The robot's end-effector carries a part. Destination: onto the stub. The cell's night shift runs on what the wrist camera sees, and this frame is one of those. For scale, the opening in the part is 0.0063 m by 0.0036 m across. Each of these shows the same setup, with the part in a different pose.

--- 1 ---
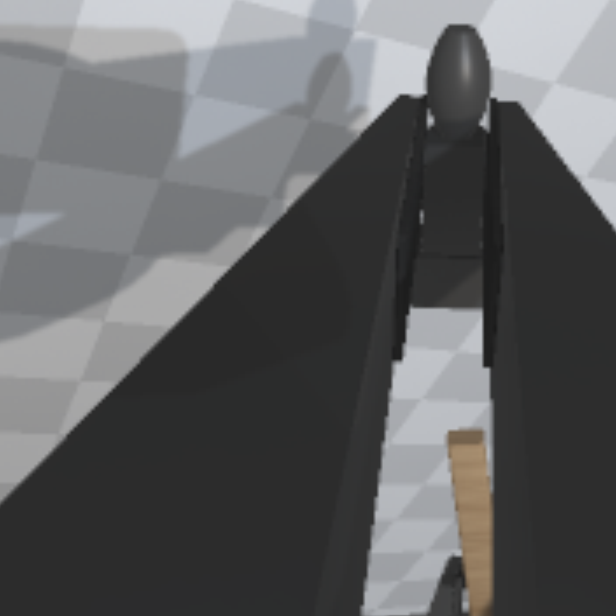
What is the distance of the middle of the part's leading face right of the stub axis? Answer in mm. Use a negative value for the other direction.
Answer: +0.3
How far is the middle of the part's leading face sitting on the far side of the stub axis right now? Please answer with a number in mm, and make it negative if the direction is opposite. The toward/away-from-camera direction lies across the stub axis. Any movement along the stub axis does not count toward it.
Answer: -1.3
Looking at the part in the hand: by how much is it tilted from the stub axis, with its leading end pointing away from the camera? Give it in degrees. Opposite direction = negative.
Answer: +1
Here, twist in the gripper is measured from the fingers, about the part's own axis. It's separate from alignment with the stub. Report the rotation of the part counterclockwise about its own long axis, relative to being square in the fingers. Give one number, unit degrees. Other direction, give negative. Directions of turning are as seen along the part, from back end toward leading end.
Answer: 0
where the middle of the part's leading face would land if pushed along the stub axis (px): (468, 442)

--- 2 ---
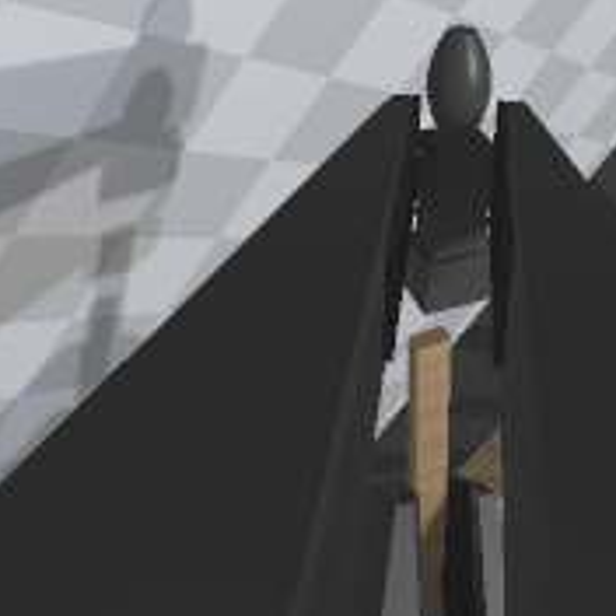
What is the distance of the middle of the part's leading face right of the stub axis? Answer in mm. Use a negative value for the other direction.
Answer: +2.7
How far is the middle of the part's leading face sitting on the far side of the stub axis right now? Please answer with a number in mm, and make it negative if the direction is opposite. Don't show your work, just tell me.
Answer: +1.2
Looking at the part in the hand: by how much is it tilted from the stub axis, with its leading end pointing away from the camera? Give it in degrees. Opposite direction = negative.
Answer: -1
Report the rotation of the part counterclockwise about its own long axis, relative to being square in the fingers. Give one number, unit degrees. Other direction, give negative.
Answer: +26
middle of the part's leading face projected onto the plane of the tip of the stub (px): (447, 331)

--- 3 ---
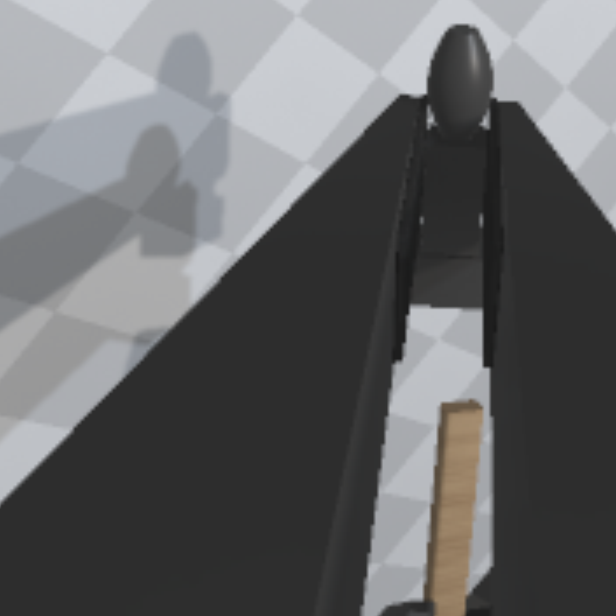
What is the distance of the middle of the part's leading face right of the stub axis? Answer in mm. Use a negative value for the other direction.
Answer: -3.7
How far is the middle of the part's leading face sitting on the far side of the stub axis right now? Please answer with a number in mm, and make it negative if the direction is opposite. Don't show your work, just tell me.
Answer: +3.6
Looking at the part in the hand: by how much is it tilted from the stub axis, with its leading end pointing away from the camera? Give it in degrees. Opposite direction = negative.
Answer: +18
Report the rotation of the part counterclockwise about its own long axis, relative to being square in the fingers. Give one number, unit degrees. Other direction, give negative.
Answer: 0
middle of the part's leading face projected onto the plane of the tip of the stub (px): (438, 393)
